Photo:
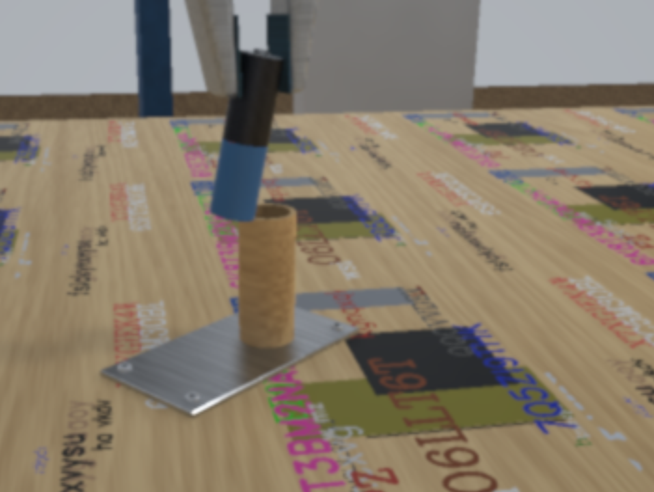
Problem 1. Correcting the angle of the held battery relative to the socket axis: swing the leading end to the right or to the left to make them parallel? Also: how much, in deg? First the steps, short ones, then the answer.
Leading end at (231, 215)
50 mm back along its center line: (261, 54)
If it were straight, that would be at (229, 52)
The difference has a component of 31.3 px to the right
At about 3.4 px/mm, that's 31.3 / 3.4 = 9.2 mm
Its upper end leans asin(9.2 / 50) = 11° that way, so its leading end points to the left
So: Right, 11°
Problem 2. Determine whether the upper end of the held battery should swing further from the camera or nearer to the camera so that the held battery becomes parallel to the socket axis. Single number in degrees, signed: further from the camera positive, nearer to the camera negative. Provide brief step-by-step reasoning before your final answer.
If it were straight, the held battery would be seen about 73° from end-on
It's seen about 77° from end-on
Its upper end leans 77 - 73 = 4° further from the camera, so its leading end points nearer to the camera
So: -4
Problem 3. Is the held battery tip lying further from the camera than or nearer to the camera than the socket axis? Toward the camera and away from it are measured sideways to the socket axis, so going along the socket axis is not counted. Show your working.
Leading end at (231, 215), socket at (267, 211)
Gap along the axis ≈ 1.4 mm
Pushed straight in, it lands at (231, 220)
Its miss has a component of 8.7 px nearer to the camera
Scale that way ≈ 0.92 px/mm
Offset = 8.7 / 0.92 = 9.5 mm
So: Nearer
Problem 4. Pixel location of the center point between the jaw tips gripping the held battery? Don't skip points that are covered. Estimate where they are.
(255, 93)
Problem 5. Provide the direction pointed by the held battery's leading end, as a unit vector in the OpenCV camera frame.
[-0.19, 0.94, 0.27]
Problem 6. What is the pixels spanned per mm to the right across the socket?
3.1
